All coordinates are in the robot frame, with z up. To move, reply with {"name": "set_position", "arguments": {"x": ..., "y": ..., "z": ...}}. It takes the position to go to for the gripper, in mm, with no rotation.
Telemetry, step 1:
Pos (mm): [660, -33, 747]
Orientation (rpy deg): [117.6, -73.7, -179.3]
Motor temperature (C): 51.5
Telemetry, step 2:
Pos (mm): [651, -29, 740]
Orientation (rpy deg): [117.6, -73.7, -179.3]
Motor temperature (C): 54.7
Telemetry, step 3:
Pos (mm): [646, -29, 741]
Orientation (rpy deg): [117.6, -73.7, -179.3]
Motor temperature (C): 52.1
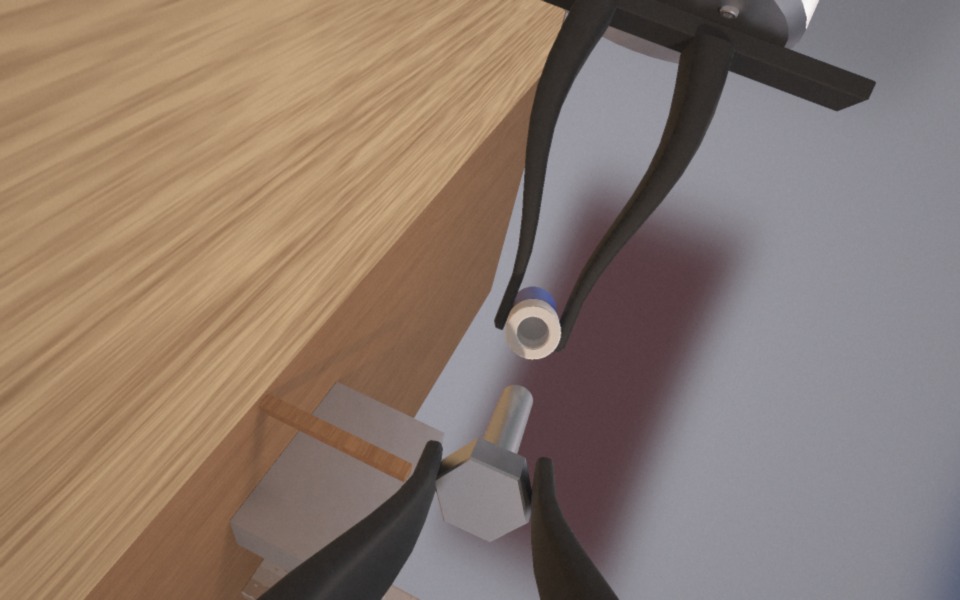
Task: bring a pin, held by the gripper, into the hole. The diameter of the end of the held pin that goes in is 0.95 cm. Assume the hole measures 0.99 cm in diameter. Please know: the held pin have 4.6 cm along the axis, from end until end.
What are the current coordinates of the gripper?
[646, -29, 741]
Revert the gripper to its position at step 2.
{"name": "set_position", "arguments": {"x": 651, "y": -29, "z": 740}}
